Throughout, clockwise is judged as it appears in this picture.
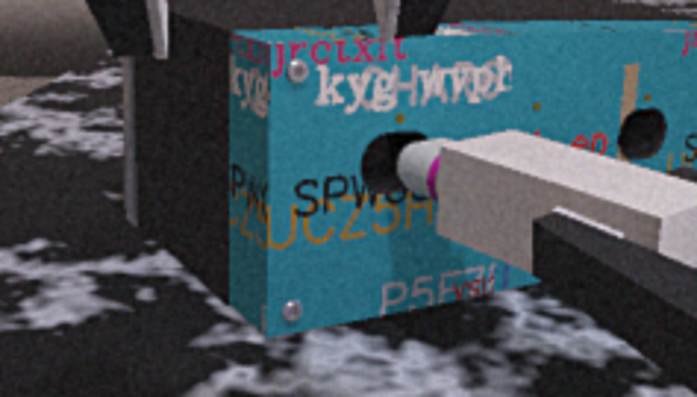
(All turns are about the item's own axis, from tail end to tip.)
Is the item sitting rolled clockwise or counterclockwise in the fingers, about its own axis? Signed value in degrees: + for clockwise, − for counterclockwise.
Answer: 6.3
